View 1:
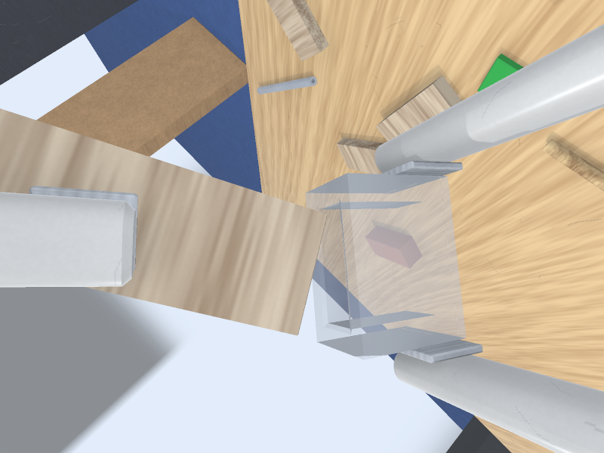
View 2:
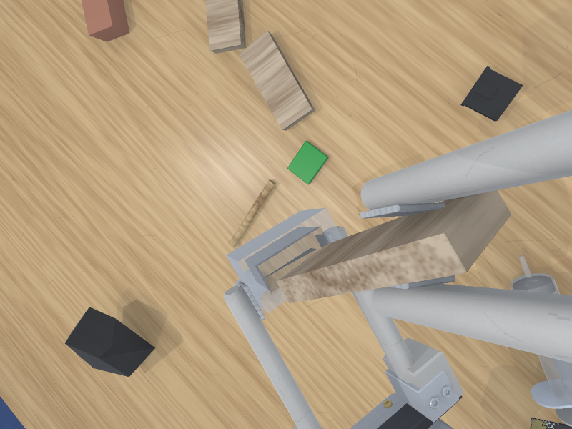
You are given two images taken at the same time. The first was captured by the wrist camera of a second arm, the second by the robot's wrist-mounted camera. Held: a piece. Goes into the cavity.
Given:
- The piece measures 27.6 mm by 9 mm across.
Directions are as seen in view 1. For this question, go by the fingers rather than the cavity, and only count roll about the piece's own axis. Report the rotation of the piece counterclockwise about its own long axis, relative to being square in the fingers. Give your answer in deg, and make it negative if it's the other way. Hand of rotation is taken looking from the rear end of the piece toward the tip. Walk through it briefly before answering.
Across its tip, its midline runs from (292, 332) to (321, 217)
Square in the fingers, that would run from (287, 323) to (328, 218)
So it's rolled about 24° counterclockwise
=> 24
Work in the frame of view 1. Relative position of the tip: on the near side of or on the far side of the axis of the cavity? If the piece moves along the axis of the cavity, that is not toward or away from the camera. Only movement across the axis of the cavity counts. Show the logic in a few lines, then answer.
View 1: tip at (307, 273), cavity at (330, 265)
View 2: tip at (308, 272), cavity at (298, 258)
Let g be the gap along the axis, d the offset away from view 1's camera, and s the offset downward in view 1
s ≈ 1.4 mm
In view 1 it looks 5.6 mm out along the axis: 0.88 g + 0.47 d = 5.6
In view 2 it looks 5.0 mm out along the axis: 0.35 g - 0.68 d - 0.64 s = 5.0
Solving: g = 8.6 mm, d = -4.2 mm
=> near side
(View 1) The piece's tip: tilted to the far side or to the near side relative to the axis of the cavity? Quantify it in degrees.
near side, 7°
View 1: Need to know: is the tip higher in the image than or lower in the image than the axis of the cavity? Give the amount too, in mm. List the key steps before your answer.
Tip at (307, 273), cavity at (330, 265)
Gap along the axis ≈ 8.6 mm
Pushed straight in, it lands at (339, 270)
Its miss has a component of 5.5 px toward the bottom of the picture
Scale that way ≈ 4.05 px/mm
Offset = 5.5 / 4.05 = 1.4 mm
=> lower, 1.4 mm
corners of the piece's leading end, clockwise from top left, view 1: (315, 219), (328, 214), (298, 335), (287, 329)
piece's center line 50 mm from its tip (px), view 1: (77, 209)
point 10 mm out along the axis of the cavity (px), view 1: (294, 268)
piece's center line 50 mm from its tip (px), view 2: (416, 241)
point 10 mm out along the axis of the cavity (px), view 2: (307, 261)
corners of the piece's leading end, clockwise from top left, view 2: (275, 281), (325, 244), (337, 264), (288, 303)
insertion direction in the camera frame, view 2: [-0.31, 0.03, 0.95]
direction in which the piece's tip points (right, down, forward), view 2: [-0.51, 0.29, 0.81]
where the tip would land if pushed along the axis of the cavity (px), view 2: (300, 269)
